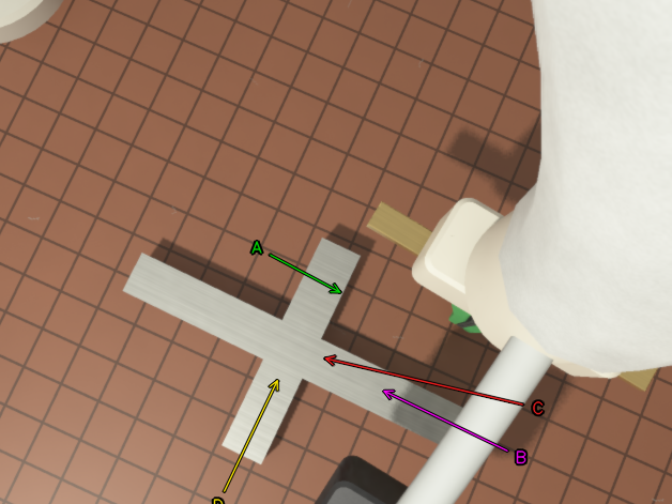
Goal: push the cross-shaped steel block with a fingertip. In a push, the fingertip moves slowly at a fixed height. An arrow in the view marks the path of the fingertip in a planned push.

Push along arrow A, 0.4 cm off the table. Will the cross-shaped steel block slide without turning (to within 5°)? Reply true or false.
false
